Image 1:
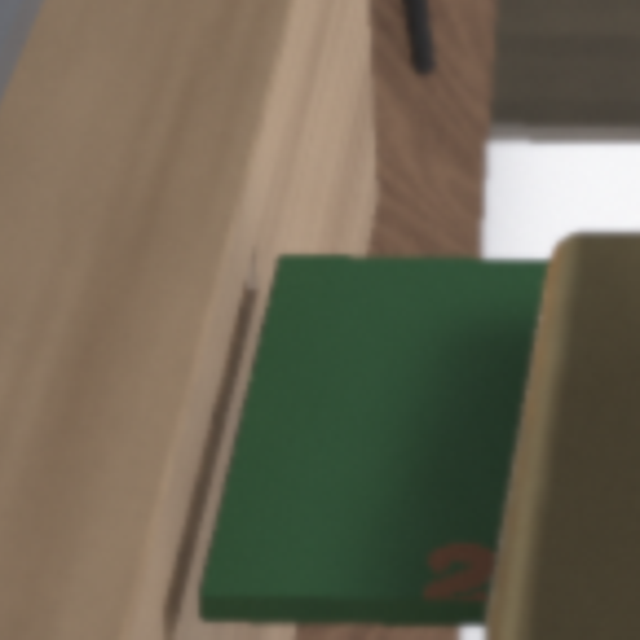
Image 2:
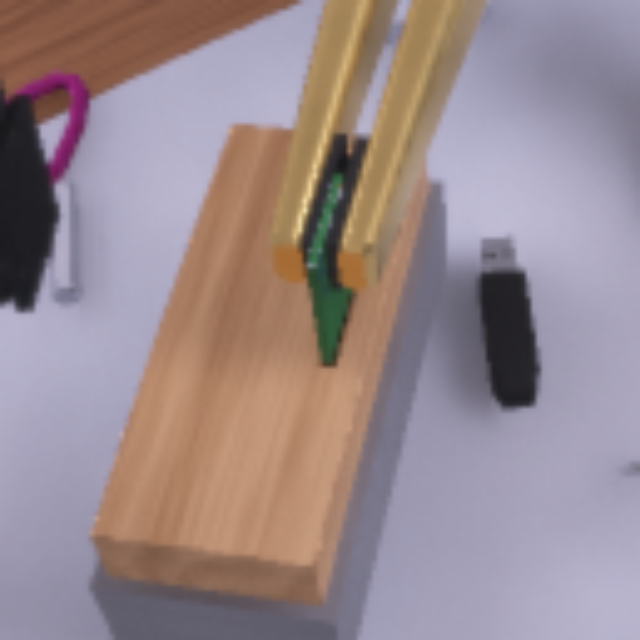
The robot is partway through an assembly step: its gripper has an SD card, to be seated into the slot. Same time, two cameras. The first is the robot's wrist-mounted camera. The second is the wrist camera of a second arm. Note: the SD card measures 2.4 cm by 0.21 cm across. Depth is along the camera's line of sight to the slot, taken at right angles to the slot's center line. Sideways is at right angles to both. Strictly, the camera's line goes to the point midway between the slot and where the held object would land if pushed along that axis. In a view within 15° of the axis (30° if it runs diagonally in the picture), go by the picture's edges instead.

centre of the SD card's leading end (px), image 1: [241, 423]
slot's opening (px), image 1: [214, 436]
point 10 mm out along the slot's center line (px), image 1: [387, 439]
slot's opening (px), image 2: [340, 318]
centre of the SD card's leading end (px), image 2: [338, 318]
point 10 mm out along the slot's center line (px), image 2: [336, 289]
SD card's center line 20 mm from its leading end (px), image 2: [330, 257]
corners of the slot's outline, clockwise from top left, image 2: [346, 272], [359, 274], [333, 365], [320, 364]
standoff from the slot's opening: 1 mm
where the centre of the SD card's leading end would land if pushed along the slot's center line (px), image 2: [339, 321]
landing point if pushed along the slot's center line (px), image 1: [218, 422]

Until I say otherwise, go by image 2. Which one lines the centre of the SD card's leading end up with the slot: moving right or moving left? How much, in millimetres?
0 mm

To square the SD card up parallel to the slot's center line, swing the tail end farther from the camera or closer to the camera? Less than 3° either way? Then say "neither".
neither

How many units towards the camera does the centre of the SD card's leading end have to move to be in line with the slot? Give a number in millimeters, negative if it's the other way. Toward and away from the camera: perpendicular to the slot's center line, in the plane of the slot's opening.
-1

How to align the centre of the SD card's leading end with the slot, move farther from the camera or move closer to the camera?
farther
